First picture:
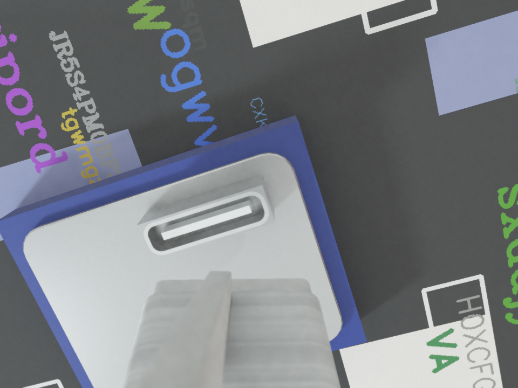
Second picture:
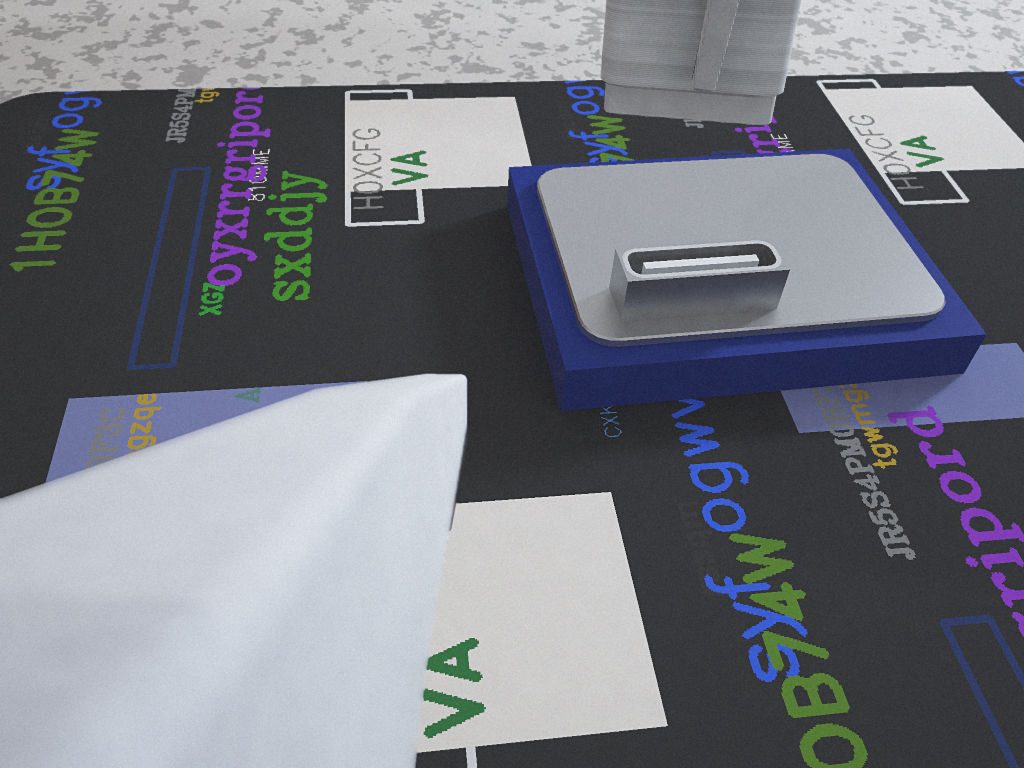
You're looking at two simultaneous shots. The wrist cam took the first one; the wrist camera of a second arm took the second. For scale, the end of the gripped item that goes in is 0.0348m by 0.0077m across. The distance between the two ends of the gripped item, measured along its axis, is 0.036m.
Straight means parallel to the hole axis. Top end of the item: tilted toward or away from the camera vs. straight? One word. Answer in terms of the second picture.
away

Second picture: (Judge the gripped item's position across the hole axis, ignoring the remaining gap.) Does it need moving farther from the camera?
No.

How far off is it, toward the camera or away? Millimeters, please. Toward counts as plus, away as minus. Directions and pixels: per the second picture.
-2 mm

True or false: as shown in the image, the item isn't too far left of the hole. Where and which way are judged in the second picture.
False

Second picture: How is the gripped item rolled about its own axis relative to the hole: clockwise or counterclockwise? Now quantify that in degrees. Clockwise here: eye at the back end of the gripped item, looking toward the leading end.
Clockwise, 19 deg

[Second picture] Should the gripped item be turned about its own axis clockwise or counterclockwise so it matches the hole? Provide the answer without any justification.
Counterclockwise

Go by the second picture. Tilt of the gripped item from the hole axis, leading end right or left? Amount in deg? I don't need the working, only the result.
Right, 4 deg
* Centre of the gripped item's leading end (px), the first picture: [232, 292]
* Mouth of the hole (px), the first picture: [205, 224]
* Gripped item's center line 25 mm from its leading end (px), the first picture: [231, 381]
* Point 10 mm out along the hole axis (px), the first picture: [201, 236]
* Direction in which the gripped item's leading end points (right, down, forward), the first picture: [-0.03, -0.45, 0.89]
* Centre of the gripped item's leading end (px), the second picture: [686, 113]
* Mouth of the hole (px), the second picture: [702, 258]
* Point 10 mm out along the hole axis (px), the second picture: [710, 224]
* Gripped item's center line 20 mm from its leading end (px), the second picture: [700, 14]
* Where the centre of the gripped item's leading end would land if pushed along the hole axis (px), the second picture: [659, 244]
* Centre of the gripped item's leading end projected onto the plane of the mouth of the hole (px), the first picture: [240, 234]
